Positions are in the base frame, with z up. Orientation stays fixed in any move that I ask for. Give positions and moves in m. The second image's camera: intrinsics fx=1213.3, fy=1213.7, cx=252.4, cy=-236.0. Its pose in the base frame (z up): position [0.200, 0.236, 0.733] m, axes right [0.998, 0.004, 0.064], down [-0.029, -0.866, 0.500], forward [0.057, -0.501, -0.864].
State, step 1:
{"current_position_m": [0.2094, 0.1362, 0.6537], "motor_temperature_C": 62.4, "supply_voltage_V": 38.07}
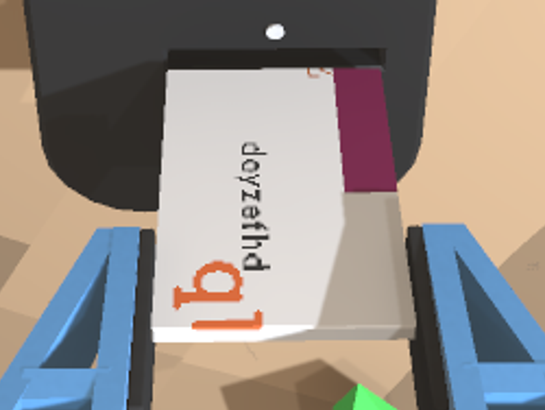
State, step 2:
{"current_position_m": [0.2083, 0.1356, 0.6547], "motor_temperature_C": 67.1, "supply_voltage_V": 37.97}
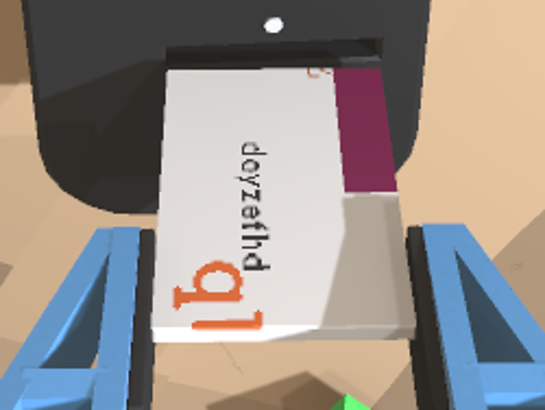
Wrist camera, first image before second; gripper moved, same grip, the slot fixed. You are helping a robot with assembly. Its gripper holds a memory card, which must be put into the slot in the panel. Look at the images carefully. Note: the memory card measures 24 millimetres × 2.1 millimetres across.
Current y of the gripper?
0.1356

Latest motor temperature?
67.1 C
